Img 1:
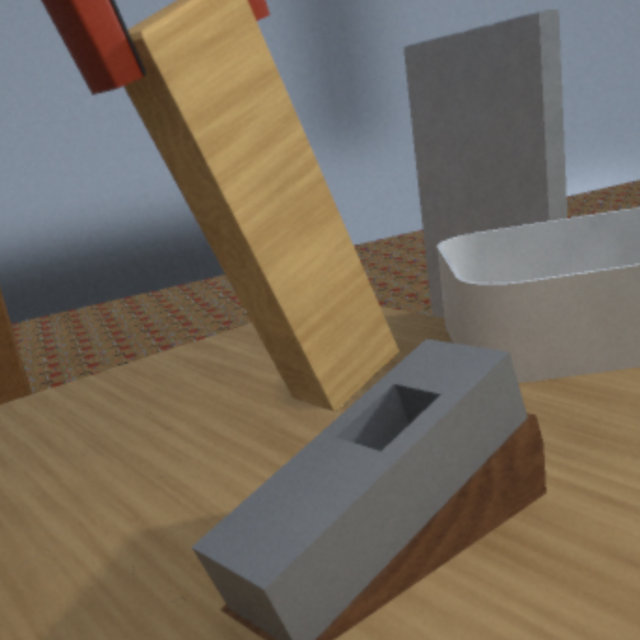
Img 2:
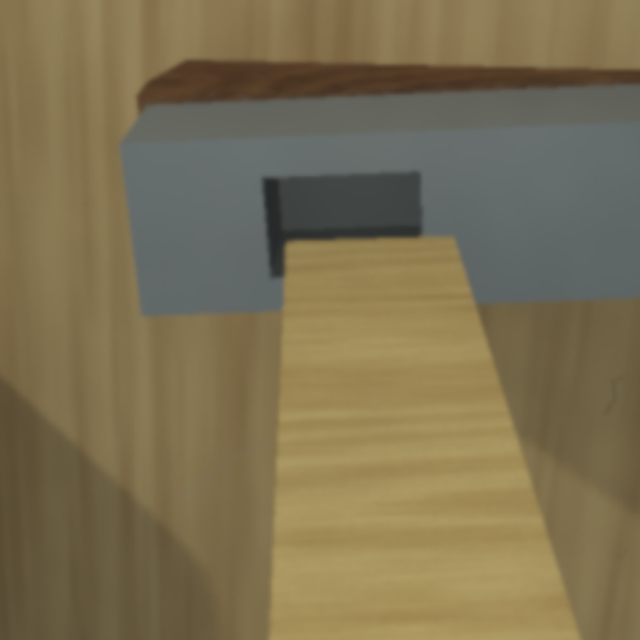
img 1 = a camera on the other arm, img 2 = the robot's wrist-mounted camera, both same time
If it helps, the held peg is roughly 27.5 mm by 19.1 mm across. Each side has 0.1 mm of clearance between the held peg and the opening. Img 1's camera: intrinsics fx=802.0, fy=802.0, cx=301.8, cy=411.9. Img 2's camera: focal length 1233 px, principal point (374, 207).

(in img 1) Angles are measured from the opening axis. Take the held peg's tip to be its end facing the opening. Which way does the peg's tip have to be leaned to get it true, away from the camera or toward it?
Toward
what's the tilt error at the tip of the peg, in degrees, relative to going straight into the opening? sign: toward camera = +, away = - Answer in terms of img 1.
-3°
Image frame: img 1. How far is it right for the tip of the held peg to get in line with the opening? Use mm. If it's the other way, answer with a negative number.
+7
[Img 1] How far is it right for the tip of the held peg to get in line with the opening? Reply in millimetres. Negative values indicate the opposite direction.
+7
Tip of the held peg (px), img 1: (347, 377)
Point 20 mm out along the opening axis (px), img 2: (338, 270)
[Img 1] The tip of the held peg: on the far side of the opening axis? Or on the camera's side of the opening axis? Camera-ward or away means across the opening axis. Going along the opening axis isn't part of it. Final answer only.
Far side
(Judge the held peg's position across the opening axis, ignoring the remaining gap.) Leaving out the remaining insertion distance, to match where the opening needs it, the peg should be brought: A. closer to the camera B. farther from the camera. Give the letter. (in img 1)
A
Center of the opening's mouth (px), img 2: (344, 225)
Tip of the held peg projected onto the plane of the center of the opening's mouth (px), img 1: (365, 421)
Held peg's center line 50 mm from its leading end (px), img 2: (389, 444)
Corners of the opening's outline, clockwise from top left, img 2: (261, 177), (420, 171), (424, 272), (270, 278)
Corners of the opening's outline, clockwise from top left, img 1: (335, 437), (394, 383), (441, 394), (381, 451)
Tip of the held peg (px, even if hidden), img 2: (370, 289)
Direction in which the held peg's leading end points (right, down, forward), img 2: [-0.05, -0.34, 0.94]
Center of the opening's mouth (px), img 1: (388, 415)
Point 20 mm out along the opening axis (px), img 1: (366, 360)
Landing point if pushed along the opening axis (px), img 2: (372, 252)
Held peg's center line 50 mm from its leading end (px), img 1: (273, 228)
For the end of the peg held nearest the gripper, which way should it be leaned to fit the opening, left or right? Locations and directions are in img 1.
right
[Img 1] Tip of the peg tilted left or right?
Right
